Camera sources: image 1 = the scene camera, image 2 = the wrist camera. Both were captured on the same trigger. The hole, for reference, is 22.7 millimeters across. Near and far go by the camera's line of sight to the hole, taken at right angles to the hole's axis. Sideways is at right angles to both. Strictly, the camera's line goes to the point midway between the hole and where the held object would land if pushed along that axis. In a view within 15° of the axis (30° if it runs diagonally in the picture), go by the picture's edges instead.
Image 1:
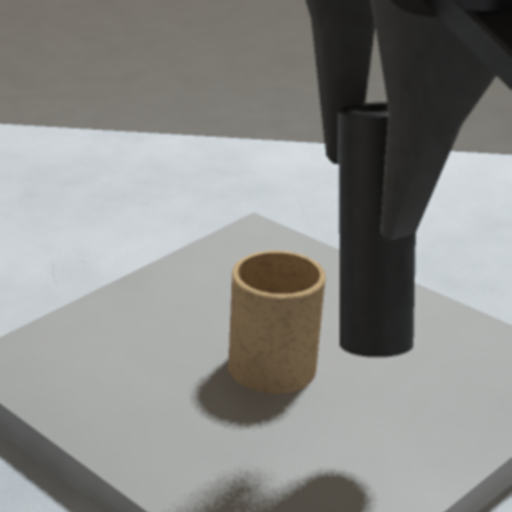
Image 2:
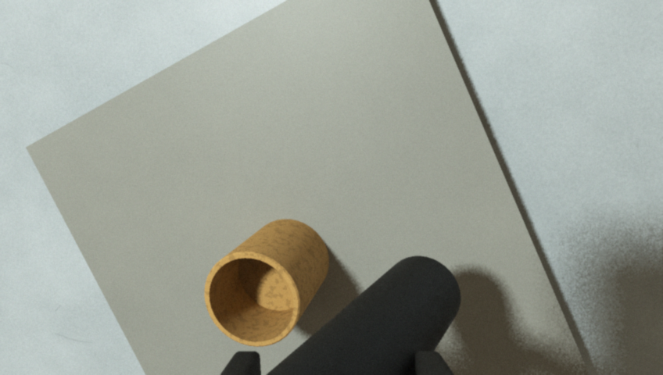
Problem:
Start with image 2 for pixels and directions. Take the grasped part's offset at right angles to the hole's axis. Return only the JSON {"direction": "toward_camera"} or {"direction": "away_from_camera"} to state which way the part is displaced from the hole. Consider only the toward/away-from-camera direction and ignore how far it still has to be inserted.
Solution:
{"direction": "toward_camera"}
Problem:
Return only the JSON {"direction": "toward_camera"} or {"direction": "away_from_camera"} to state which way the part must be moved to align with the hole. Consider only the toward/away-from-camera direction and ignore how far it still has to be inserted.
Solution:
{"direction": "away_from_camera"}
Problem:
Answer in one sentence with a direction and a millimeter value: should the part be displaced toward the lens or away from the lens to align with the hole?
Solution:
It should be displaced 25 mm away from the lens.
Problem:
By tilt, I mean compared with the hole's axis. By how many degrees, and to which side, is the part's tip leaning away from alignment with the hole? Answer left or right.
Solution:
13.0 degrees, right
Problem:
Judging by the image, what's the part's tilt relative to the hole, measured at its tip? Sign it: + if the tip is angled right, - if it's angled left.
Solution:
13.0°
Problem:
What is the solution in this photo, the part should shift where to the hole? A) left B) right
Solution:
A
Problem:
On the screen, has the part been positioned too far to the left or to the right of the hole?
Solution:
It has been positioned too far to the right.
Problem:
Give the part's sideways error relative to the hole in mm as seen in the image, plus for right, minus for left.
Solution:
+35 mm
